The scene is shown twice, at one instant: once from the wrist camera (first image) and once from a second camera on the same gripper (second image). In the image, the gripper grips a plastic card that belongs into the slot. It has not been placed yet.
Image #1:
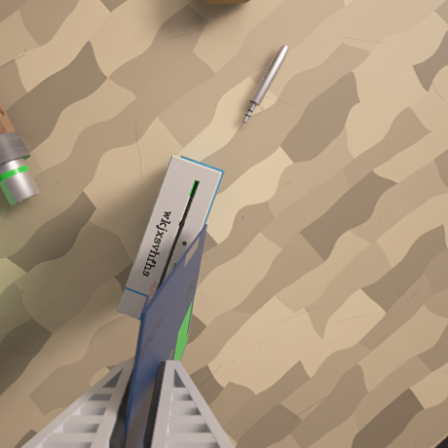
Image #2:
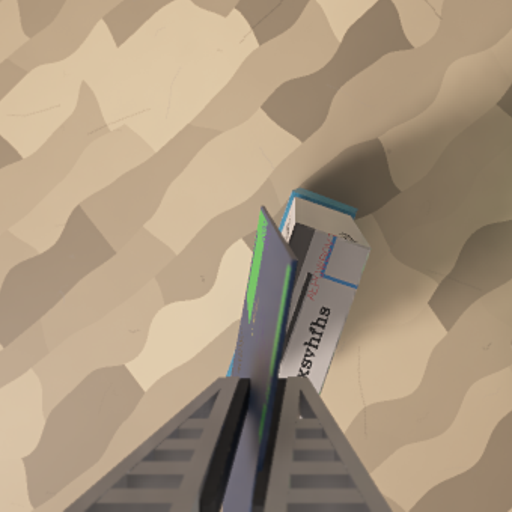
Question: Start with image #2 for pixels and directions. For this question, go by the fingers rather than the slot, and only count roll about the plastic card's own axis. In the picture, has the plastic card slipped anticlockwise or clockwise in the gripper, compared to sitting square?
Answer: clockwise
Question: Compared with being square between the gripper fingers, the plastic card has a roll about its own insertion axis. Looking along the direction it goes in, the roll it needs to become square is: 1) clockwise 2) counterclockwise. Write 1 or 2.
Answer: 2
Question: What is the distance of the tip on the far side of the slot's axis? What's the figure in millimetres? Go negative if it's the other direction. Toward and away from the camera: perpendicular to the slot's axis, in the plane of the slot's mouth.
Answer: -17
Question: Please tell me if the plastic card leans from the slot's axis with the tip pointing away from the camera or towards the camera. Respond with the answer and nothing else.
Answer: away
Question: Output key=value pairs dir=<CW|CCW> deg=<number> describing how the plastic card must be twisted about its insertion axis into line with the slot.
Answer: dir=CW deg=10
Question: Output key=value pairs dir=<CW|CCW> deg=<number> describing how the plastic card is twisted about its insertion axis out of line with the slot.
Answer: dir=CCW deg=10
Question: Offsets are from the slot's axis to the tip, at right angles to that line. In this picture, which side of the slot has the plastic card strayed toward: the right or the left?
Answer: It has strayed toward the left.
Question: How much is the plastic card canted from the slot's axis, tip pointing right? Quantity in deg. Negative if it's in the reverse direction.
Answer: -5
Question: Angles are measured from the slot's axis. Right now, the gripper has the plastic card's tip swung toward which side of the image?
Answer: Left
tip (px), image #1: x=195, y=285
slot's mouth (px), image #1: x=175, y=240
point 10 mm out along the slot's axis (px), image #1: x=173, y=244
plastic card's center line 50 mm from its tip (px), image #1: x=167, y=345
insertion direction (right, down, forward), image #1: [0.07, -0.04, 1.00]
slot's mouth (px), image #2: x=277, y=366
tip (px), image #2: x=245, y=303
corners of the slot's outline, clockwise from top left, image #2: x=306, y=275, x=311, y=277, x=247, y=458, x=243, y=456
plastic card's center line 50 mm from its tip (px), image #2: x=250, y=369
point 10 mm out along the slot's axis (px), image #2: x=276, y=382
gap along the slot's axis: 3 mm
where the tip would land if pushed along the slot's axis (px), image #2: x=246, y=299
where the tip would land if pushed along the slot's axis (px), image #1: x=196, y=282
